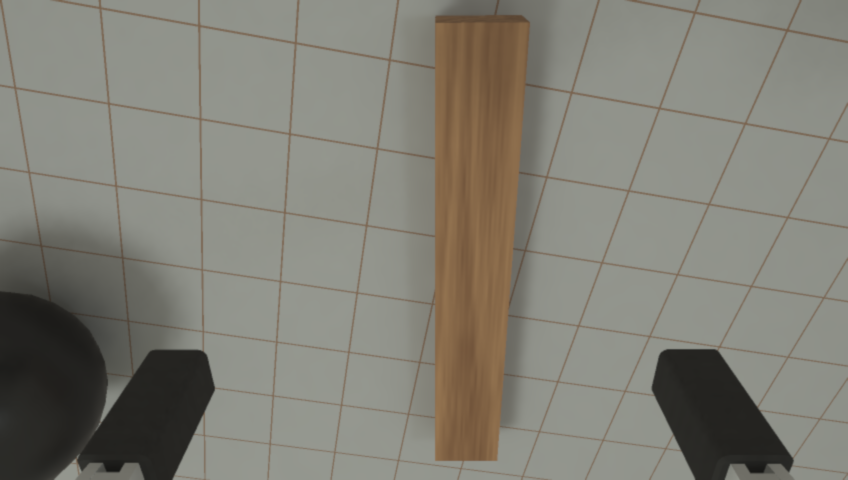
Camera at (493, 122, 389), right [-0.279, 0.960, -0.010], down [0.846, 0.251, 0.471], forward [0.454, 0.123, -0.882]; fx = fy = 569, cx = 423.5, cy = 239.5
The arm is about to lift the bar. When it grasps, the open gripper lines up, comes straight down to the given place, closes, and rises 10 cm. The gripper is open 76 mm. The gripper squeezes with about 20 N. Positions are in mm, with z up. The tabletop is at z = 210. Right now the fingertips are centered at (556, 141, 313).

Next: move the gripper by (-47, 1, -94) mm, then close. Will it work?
Yes

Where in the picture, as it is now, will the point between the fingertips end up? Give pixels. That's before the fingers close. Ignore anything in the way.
(482, 21)

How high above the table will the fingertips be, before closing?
9 mm
